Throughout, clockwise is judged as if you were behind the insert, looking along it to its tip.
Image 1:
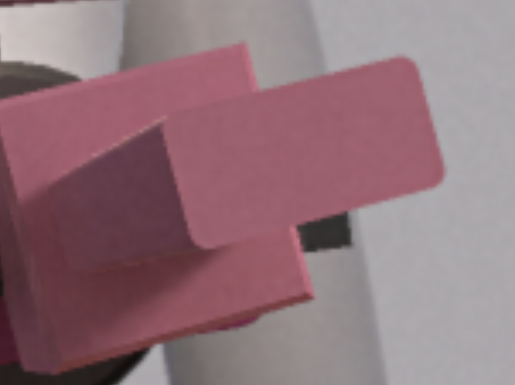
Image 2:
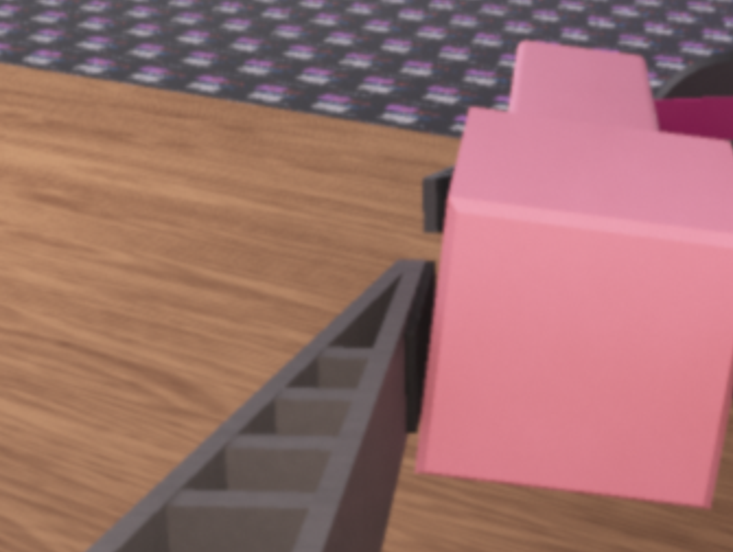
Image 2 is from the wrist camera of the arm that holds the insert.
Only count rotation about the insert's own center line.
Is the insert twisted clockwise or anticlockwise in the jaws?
Clockwise
